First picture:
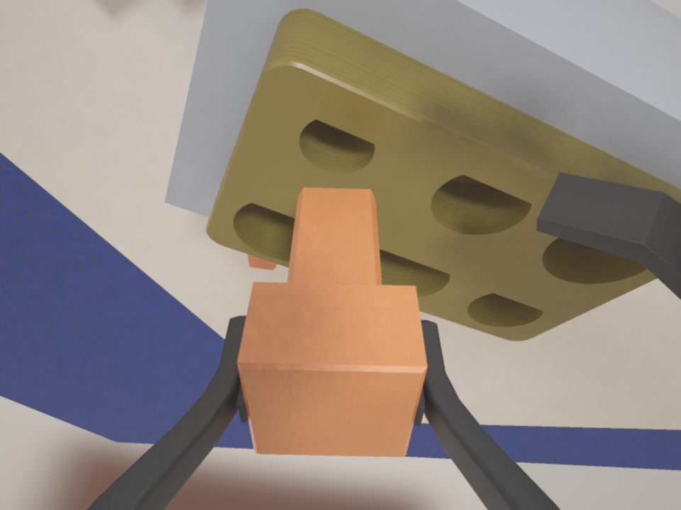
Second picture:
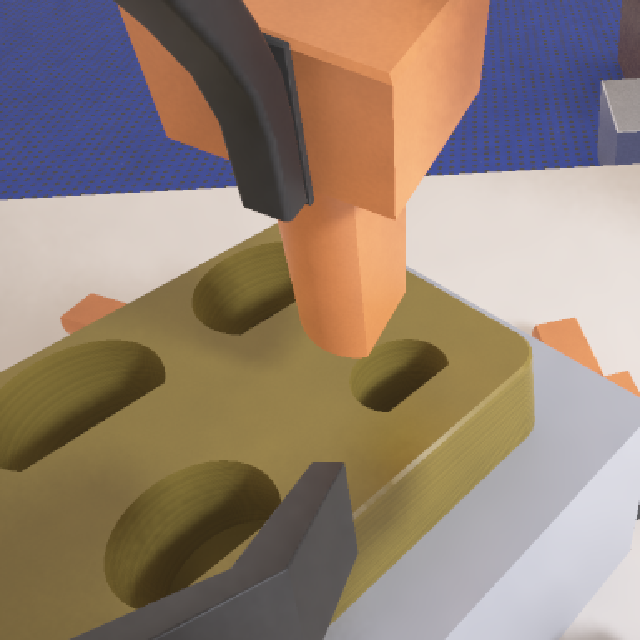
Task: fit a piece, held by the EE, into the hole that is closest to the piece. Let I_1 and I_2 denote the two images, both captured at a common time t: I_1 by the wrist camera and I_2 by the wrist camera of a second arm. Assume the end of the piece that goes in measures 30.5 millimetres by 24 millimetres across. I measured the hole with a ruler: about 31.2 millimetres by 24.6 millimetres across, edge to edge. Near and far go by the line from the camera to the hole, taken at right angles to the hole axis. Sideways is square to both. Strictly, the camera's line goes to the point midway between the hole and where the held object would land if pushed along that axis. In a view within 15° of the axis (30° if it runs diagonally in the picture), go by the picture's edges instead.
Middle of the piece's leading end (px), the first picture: (336, 206)
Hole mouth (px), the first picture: (336, 146)
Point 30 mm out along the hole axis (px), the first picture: (326, 202)
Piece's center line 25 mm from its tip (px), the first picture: (335, 249)
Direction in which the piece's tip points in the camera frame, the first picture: [0.01, -0.67, 0.75]
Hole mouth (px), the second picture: (399, 374)
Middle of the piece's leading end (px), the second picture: (358, 312)
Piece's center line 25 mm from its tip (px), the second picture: (351, 248)
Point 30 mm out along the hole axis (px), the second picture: (379, 299)
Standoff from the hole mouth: 26.9 mm
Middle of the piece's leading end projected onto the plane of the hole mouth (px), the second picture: (378, 378)
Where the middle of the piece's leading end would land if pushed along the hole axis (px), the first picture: (344, 157)
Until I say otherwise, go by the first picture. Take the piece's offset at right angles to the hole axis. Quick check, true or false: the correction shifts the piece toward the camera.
True
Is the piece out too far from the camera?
Yes
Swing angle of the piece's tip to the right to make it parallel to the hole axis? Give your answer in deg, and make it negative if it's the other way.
5
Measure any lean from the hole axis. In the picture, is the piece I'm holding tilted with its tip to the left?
Yes
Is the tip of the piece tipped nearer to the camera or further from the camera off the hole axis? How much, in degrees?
15° further
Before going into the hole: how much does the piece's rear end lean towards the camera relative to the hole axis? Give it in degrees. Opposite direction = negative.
15
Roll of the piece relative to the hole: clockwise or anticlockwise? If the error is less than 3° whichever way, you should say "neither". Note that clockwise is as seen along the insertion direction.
Anticlockwise
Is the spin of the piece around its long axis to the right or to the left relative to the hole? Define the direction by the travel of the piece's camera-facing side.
Left
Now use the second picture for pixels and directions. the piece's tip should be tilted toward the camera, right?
yes
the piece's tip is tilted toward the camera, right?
no
